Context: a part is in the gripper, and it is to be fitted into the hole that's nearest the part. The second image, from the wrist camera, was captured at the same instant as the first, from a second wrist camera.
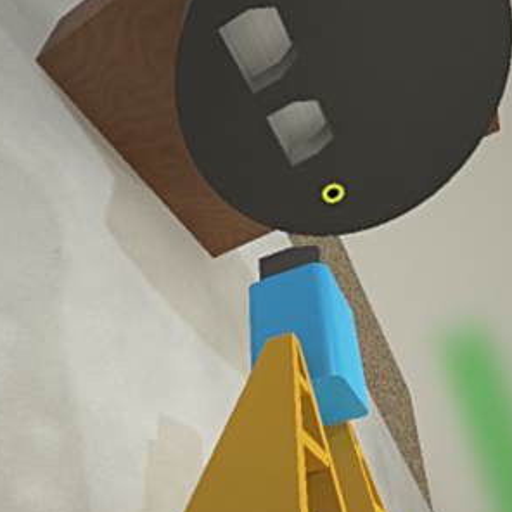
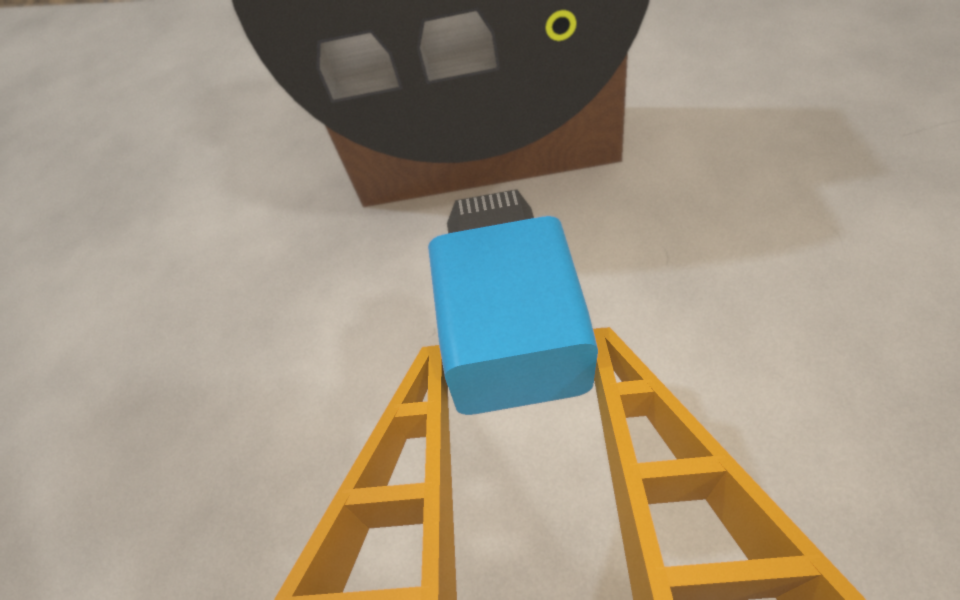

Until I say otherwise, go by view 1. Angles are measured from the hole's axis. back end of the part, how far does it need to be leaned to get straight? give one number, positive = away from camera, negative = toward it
-4°

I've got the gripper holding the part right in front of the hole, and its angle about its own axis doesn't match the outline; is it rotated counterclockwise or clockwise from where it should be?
It's rotated 3° clockwise from where it should be.

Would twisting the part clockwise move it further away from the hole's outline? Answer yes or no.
Yes

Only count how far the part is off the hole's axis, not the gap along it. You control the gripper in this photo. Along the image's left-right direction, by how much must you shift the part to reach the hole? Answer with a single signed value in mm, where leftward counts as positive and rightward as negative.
-5 mm

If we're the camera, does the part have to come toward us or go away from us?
toward us

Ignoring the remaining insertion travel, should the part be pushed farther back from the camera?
No.
